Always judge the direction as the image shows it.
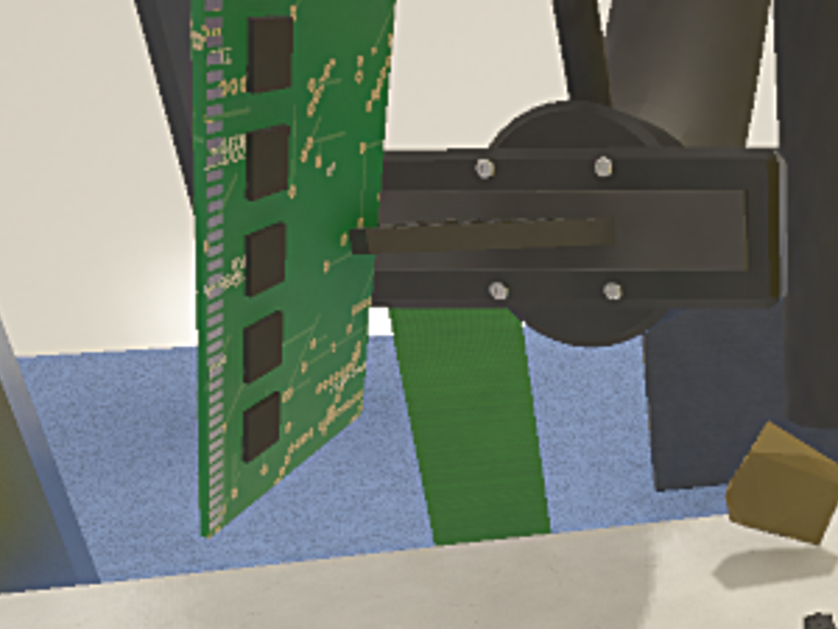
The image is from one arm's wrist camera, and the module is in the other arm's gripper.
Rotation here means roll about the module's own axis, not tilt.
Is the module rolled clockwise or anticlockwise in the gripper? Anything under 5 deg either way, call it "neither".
clockwise
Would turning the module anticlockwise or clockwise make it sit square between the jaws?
anticlockwise
